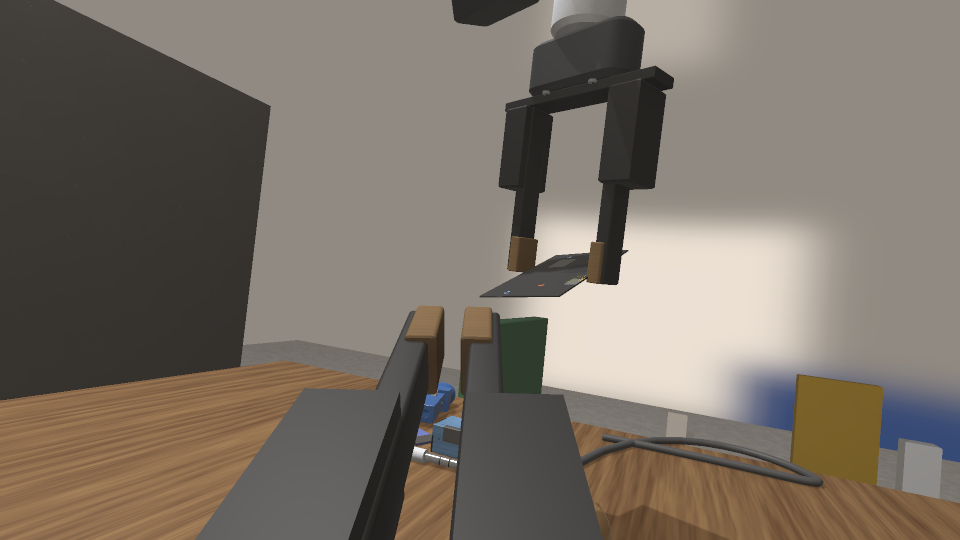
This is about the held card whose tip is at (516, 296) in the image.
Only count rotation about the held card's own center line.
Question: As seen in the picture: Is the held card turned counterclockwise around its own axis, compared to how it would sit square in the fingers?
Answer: yes

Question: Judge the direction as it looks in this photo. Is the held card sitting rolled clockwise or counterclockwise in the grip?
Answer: counterclockwise
